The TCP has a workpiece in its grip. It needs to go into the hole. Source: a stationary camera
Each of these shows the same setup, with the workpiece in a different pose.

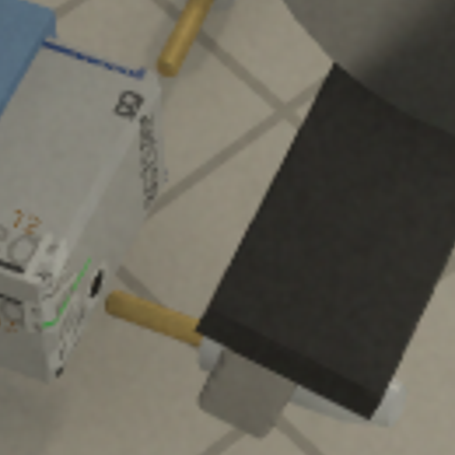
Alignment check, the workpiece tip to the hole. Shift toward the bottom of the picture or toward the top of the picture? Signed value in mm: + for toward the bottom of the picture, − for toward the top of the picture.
-1.6

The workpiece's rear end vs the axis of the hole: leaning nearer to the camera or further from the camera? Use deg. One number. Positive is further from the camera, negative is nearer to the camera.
-6.5

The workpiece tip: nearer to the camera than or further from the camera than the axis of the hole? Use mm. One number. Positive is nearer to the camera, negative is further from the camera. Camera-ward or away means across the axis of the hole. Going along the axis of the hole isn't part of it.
-2.7

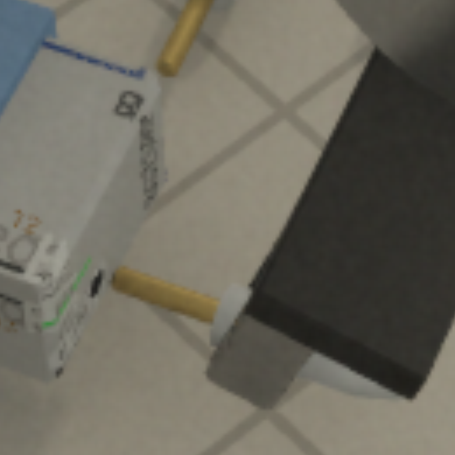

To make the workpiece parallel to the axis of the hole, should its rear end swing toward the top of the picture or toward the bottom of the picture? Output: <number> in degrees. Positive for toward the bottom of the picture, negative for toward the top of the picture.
0.0

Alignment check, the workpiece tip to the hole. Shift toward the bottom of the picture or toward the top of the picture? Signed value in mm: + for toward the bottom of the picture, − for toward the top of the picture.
+2.0

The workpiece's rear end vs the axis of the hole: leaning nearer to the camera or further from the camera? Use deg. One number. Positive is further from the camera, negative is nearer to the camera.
0.0

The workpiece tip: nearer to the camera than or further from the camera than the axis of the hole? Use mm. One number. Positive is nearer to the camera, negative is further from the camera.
-7.8

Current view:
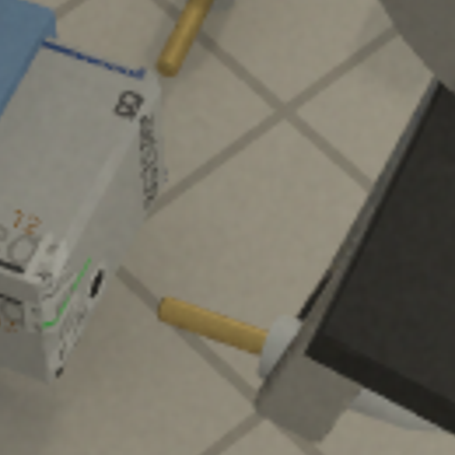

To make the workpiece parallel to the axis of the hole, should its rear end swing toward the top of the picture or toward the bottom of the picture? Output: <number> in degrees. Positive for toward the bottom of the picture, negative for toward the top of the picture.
0.0

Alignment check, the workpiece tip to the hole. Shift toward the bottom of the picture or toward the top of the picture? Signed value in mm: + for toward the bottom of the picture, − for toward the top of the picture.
0.0

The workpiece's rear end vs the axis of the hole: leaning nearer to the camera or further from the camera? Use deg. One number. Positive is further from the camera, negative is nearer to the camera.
0.0

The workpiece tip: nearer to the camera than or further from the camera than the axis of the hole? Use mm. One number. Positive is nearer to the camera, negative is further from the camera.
0.0

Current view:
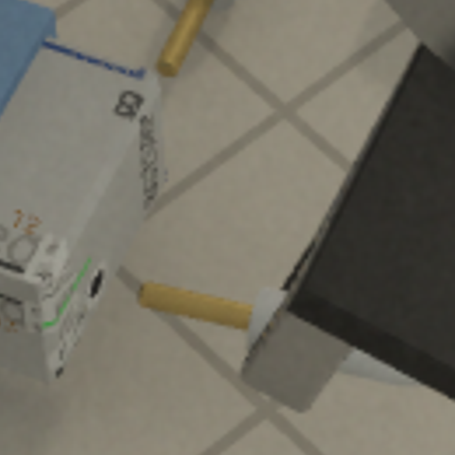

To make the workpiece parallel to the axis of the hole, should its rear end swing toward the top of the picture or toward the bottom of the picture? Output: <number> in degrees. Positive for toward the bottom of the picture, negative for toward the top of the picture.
+6.5

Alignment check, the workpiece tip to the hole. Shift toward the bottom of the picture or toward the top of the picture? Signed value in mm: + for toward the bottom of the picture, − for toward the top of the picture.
+1.0

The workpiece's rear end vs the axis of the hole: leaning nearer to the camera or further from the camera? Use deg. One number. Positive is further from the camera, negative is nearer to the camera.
+3.7

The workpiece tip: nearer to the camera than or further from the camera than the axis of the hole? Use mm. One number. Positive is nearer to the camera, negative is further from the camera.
-2.1

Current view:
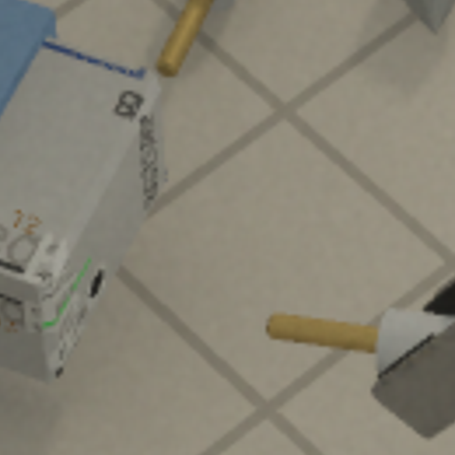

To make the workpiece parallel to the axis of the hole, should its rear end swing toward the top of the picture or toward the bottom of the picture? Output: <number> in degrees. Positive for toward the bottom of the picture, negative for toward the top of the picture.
+10.8

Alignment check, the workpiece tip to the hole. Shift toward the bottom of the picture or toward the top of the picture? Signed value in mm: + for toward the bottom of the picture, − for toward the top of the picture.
+2.9

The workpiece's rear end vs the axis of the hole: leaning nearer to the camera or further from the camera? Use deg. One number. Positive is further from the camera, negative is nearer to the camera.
-3.3

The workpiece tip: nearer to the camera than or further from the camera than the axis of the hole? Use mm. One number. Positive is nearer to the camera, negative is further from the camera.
-1.3

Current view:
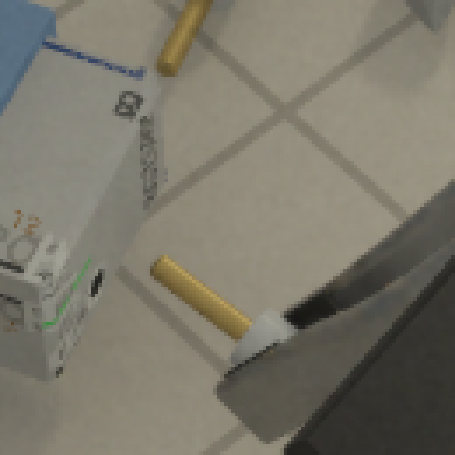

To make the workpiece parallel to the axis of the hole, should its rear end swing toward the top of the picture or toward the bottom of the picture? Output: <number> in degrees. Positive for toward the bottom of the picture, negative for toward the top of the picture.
-17.9

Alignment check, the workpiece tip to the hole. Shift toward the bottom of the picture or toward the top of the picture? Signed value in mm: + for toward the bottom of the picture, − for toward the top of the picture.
+5.9

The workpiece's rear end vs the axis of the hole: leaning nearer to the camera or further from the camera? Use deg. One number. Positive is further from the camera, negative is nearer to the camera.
+2.6

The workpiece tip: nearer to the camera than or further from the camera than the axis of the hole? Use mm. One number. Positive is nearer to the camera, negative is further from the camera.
+2.2

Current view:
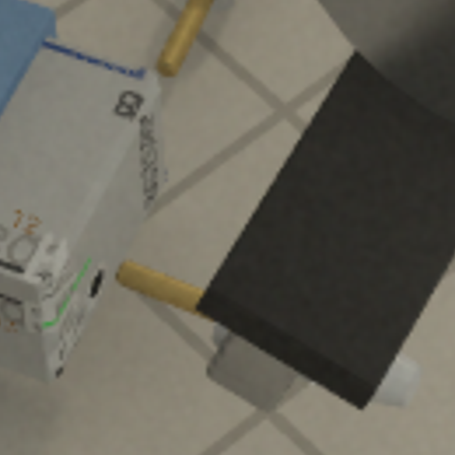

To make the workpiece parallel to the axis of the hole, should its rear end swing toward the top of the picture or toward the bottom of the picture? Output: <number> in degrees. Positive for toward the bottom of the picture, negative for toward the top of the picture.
-2.2

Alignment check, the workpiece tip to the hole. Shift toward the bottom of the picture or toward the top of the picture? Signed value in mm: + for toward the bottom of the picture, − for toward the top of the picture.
+3.1

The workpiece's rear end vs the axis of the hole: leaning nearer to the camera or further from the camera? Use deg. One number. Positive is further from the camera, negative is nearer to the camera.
-1.9

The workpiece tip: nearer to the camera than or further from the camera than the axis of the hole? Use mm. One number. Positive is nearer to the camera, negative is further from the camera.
-0.1
